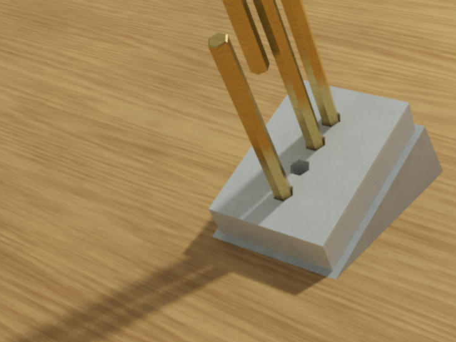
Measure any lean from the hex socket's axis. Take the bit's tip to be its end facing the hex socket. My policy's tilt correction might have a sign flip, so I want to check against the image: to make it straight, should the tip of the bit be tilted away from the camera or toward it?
The tip should be tilted away from the camera.
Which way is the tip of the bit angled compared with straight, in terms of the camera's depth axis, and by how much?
Toward the camera, 2°
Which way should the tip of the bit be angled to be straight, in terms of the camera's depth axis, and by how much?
Away from the camera, 2°
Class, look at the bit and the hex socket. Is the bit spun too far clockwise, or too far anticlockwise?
clockwise
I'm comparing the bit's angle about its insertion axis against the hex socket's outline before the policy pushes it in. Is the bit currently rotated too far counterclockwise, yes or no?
No.
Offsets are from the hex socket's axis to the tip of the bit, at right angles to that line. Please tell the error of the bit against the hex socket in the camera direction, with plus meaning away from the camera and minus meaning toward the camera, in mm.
+5 mm
